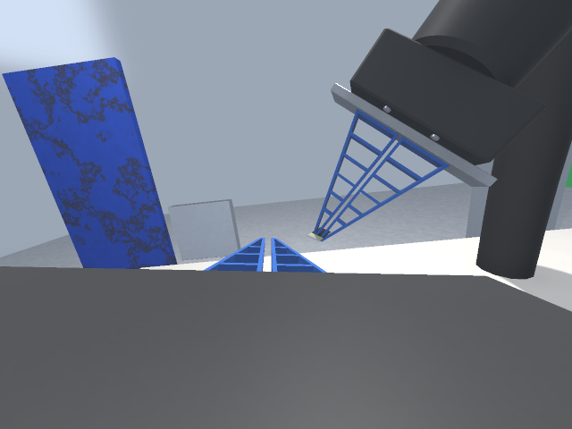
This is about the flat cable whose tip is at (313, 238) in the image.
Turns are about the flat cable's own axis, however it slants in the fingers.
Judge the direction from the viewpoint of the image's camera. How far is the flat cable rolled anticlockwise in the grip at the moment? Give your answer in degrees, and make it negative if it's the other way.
17
